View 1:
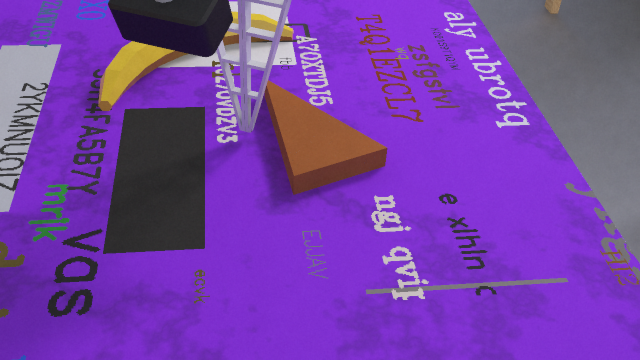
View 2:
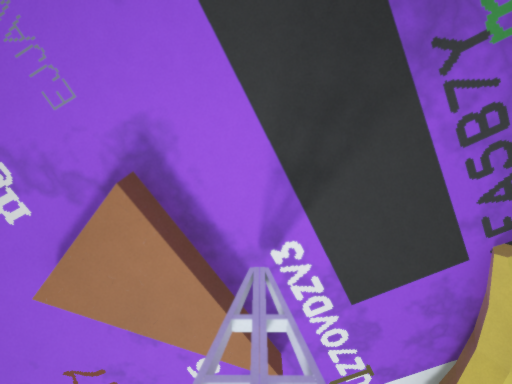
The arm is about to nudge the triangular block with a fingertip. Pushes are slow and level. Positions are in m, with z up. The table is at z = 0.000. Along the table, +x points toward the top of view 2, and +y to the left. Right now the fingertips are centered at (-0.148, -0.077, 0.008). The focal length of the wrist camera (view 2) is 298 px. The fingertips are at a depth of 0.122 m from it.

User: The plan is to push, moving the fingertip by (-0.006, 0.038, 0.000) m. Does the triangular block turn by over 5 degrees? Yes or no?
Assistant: No
